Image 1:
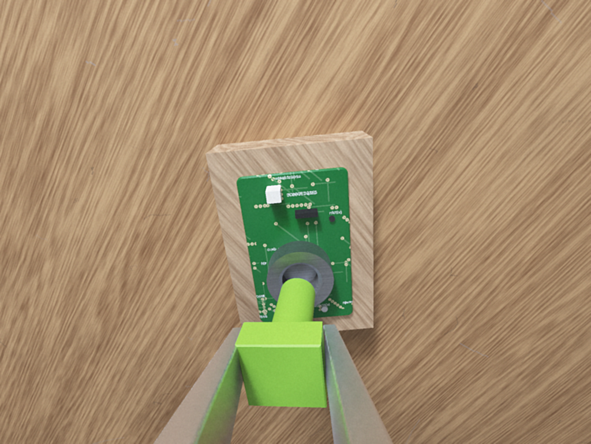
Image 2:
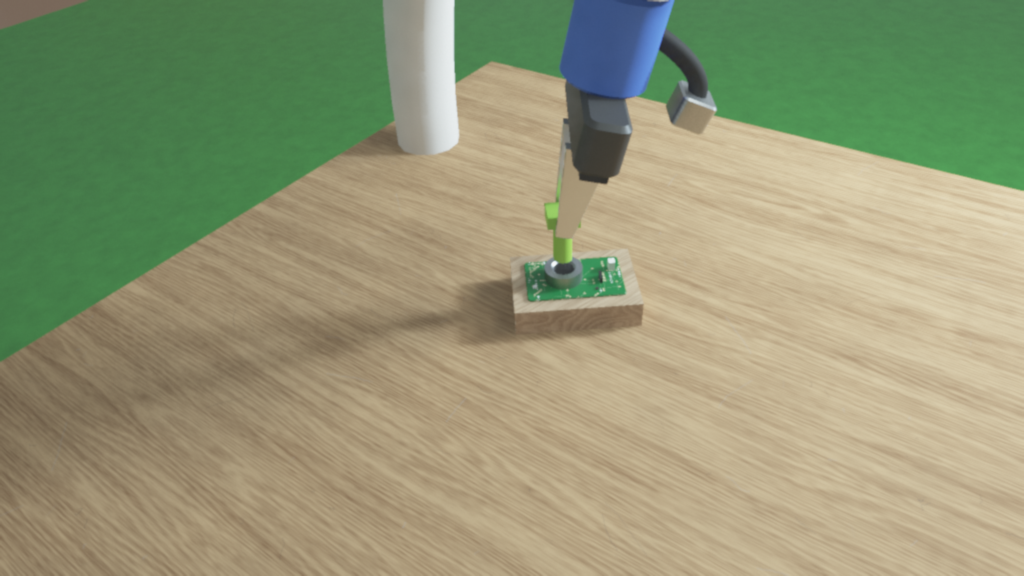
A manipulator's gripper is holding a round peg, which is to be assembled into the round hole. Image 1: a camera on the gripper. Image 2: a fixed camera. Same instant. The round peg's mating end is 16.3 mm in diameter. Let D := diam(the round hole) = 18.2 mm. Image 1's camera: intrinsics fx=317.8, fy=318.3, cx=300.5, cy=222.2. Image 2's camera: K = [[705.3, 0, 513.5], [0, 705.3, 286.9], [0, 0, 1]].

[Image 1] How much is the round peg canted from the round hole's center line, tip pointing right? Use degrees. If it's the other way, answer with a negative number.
7
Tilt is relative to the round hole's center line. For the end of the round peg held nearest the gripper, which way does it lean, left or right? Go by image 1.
left
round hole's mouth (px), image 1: [300, 281]
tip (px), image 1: [297, 293]
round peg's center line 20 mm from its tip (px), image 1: [292, 321]
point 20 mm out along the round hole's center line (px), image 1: [301, 307]
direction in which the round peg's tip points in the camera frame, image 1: [0.10, -0.39, 0.92]
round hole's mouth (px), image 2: [563, 266]
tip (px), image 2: [562, 258]
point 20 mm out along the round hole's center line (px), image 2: [563, 248]
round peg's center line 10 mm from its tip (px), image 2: [562, 248]
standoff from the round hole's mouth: 8.7 mm
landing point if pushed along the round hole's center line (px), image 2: [562, 266]
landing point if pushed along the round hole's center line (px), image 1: [297, 282]
